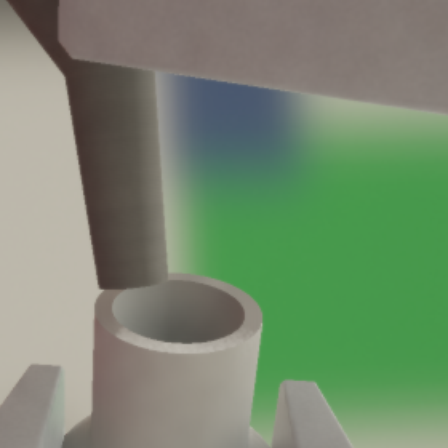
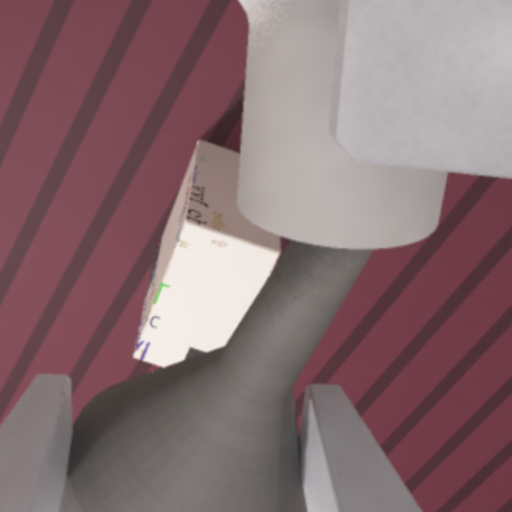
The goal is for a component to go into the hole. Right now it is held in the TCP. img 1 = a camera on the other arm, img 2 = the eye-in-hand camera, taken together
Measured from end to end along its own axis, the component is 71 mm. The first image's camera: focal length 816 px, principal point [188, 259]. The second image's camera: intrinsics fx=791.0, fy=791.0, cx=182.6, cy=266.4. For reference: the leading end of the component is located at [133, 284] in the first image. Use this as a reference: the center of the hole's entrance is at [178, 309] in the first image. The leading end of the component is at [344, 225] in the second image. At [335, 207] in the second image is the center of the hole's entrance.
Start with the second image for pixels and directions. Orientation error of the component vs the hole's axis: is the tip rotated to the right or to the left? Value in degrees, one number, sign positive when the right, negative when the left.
+21

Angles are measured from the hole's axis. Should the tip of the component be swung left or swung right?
It should be swung left.

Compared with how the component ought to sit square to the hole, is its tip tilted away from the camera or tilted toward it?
Toward it

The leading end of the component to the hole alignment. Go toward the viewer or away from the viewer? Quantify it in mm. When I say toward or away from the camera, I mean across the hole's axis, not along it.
7.7 mm toward

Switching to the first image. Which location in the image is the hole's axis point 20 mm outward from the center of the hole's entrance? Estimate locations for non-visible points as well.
[187, 191]

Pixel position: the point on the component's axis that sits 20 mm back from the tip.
[118, 152]

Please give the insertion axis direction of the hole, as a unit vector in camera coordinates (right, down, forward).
[-0.07, 0.91, 0.42]

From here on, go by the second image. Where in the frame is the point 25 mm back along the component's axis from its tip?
[272, 342]

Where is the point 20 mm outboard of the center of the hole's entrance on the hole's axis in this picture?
[319, 334]

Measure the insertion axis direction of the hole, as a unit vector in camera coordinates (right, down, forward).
[0.04, -0.90, -0.44]

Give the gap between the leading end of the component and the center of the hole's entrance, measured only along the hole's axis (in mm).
5.6

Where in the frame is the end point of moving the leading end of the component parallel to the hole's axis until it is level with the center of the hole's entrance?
[349, 189]

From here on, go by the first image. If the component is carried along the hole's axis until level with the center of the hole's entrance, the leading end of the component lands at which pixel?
[132, 316]

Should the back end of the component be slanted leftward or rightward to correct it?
It should be slanted rightward.

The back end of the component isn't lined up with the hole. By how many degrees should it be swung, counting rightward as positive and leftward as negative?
+10°
